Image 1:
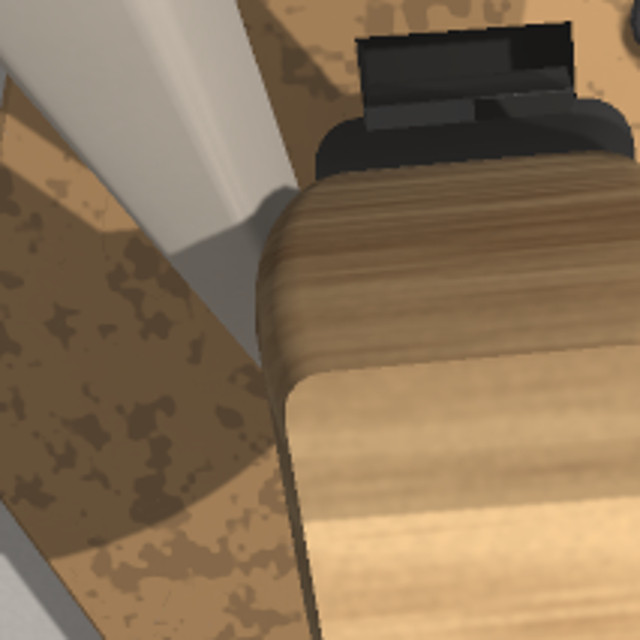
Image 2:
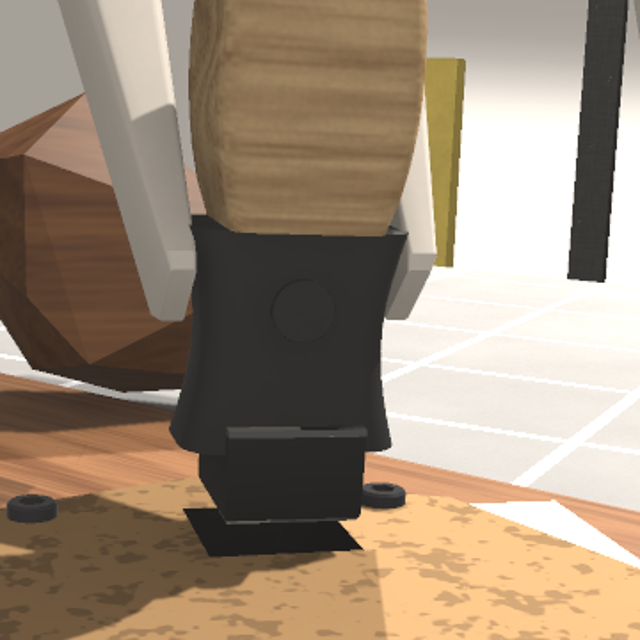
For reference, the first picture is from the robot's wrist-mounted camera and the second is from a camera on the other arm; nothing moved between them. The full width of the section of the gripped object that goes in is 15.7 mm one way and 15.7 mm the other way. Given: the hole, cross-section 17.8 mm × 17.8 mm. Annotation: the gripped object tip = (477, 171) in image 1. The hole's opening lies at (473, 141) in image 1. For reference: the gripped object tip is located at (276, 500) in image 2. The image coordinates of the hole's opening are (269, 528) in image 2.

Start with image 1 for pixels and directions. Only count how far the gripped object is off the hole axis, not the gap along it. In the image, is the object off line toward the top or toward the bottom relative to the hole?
Toward the bottom
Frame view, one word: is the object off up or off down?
down
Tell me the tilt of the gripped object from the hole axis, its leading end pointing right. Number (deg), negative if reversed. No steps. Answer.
-1
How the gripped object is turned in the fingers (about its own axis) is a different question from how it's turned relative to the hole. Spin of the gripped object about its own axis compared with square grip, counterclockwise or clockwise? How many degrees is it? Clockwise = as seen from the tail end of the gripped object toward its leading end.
0 degrees
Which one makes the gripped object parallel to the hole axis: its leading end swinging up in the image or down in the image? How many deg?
2 degrees down
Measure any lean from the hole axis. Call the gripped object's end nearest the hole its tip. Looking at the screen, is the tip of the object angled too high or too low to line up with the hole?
Too high
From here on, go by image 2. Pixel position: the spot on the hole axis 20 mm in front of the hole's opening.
(276, 362)
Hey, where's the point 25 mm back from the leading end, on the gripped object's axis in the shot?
(289, 289)
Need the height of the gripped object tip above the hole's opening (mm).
4
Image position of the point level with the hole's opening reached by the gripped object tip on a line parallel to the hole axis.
(275, 533)
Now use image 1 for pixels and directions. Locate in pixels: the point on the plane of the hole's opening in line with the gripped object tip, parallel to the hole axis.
(477, 162)
